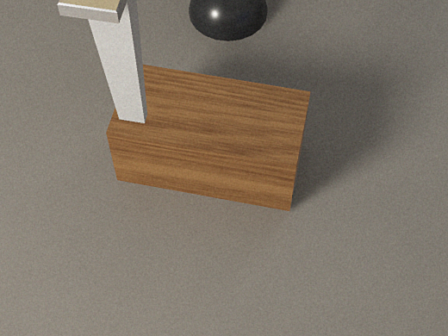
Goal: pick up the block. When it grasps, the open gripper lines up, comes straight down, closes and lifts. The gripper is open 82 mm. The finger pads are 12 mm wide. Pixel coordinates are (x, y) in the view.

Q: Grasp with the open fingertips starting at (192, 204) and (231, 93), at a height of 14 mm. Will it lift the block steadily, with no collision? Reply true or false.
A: true
